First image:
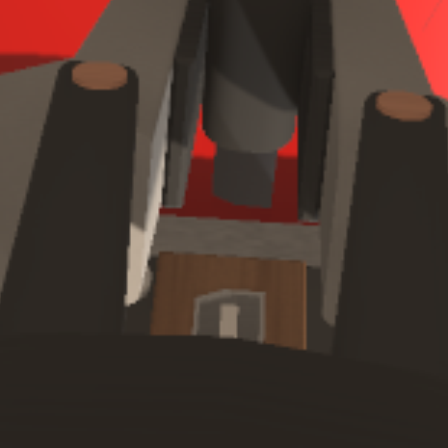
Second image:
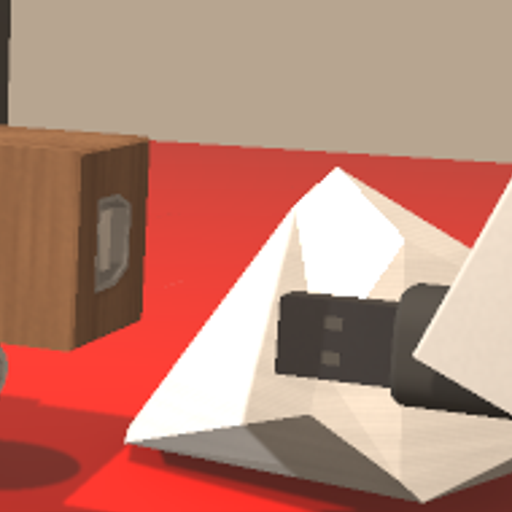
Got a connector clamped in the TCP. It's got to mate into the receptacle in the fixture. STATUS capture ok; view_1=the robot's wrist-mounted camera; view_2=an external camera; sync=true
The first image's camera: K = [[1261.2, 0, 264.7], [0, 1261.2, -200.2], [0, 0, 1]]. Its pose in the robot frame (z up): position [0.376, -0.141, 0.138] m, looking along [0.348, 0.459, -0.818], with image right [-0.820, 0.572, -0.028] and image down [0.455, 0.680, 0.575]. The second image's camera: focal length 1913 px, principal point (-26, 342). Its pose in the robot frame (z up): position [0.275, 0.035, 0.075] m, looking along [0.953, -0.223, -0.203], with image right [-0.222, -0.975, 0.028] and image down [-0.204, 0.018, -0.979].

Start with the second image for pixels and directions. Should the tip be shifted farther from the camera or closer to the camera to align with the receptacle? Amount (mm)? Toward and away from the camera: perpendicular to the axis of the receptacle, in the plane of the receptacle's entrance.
1.0 mm closer

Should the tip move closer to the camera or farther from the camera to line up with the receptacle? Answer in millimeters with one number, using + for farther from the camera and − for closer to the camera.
-1.0

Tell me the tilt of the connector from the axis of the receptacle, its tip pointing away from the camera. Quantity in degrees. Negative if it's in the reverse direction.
0

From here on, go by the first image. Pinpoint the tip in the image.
(243, 179)

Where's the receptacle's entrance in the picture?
(228, 324)

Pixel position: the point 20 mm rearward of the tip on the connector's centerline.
(253, 67)

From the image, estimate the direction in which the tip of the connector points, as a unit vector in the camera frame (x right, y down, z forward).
[-0.07, 0.81, 0.58]

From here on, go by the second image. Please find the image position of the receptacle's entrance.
(113, 240)

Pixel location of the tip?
(287, 329)

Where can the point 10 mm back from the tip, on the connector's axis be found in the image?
(384, 341)

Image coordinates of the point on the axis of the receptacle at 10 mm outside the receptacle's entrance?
(203, 249)

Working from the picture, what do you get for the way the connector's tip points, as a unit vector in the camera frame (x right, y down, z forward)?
[-0.90, -0.11, 0.43]

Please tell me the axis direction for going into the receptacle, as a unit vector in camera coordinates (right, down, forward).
[-0.90, -0.11, 0.43]

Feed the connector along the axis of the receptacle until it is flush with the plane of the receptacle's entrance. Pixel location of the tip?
(109, 309)

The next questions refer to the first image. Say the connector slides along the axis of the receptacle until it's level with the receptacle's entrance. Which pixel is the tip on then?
(234, 274)
